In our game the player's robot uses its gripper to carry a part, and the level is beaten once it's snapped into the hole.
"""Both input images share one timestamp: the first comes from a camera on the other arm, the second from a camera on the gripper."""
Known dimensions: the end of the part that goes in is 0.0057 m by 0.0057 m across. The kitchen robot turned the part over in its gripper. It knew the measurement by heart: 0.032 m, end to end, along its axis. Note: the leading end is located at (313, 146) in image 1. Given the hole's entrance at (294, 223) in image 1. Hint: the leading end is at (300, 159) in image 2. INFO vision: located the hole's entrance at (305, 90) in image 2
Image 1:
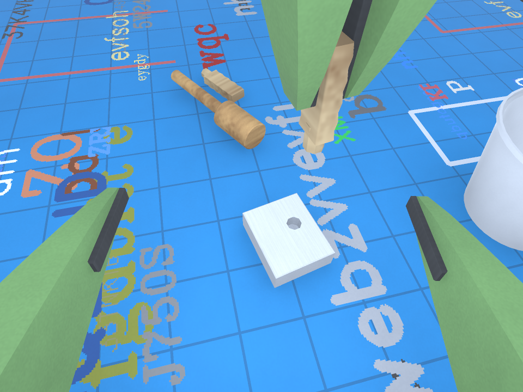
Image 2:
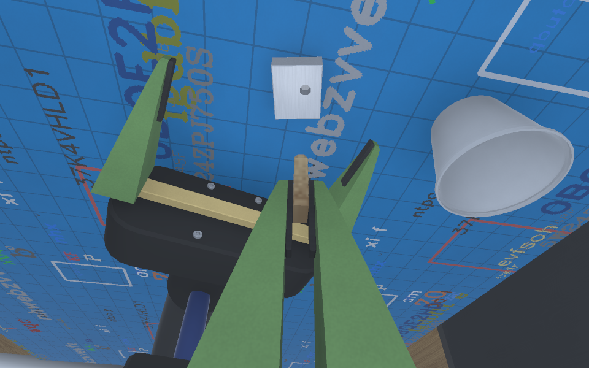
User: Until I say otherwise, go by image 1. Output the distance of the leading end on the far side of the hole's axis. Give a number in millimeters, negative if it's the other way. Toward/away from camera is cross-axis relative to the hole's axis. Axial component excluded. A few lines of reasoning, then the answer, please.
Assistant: Image 1: leading end at (313, 146), hole at (294, 223)
Image 2: leading end at (300, 159), hole at (305, 90)
Let g be the gap along the axis, d the offset away from image 1's camera, and s the offset to the right in image 1
s ≈ 1.1 mm
In image 1 it looks 22.5 mm out along the axis: 0.53 g + 0.85 d - 0.01 s = 22.5
In image 2 it looks 28.8 mm out along the axis: 0.48 g - 0.68 d + 0.56 s = 28.8
Solving: g = 51.1 mm, d = -5.4 mm
Answer: -5.4

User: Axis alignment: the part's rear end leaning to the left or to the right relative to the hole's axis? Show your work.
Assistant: Leading end at (313, 146)
20 mm back along its center line: (323, 85)
If it were straight, that would be at (325, 87)
The difference has a component of 2.6 px to the left
At about 4.23 px/mm, that's 2.6 / 4.23 = 0.6 mm
Its rear end leans asin(0.6 / 20) = 2° that way, so its leading end points to the right
Answer: Left

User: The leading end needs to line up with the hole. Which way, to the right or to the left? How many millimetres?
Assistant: Left, 1.1 mm

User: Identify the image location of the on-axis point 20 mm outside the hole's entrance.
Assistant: (299, 195)

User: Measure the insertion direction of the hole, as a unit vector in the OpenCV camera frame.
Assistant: [-0.02, 0.59, 0.81]

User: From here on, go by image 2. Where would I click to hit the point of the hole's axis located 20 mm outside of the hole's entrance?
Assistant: (305, 110)

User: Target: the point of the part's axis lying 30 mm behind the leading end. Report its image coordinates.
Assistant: (300, 210)

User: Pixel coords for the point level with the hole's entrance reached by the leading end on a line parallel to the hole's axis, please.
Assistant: (300, 98)

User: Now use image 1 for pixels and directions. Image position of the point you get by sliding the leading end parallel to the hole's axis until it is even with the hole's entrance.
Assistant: (294, 234)
